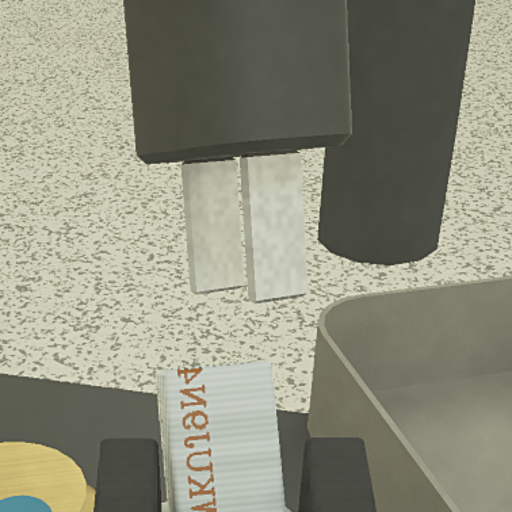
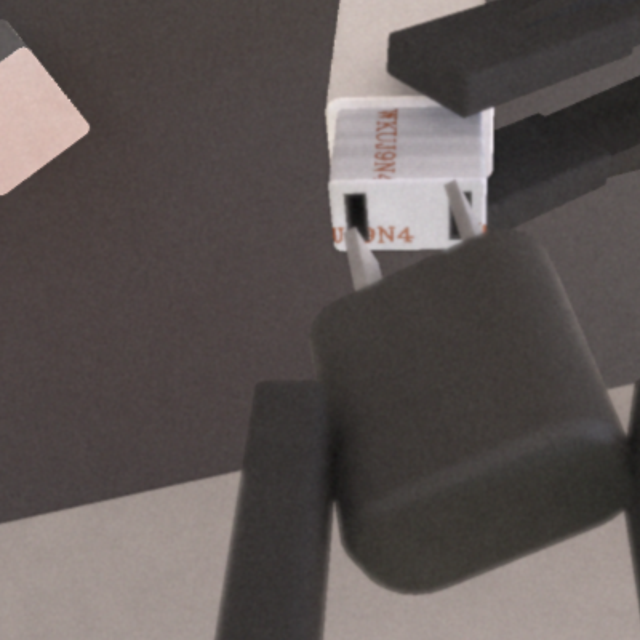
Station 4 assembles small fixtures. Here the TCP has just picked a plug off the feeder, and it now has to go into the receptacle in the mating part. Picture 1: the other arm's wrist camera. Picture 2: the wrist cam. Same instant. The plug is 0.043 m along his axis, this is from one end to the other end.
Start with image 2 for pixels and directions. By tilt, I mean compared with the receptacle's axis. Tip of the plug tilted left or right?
Left
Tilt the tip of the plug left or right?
Right
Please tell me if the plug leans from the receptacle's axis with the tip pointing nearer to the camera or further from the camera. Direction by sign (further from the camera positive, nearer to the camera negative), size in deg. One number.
1
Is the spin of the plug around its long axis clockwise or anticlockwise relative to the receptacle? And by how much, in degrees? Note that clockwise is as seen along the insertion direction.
anticlockwise, 22 degrees
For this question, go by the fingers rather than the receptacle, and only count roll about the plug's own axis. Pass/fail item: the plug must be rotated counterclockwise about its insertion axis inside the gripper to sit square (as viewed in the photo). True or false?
False
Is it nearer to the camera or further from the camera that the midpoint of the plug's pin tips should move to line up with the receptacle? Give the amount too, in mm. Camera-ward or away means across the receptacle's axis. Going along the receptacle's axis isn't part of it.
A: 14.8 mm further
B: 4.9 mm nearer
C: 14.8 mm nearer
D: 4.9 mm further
D
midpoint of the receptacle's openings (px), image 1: [208, 365]
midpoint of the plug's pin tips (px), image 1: [246, 295]
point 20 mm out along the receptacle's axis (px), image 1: [190, 184]
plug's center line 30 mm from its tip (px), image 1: [228, 7]
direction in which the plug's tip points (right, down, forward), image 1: [0.09, 0.98, 0.19]
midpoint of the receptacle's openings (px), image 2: [408, 216]
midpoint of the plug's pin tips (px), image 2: [409, 222]
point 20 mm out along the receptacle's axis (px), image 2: [405, 330]
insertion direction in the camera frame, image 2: [0.03, -0.67, 0.74]
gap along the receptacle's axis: 7.3 mm
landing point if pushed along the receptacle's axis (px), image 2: [410, 184]
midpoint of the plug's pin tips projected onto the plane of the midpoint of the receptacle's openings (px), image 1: [252, 361]
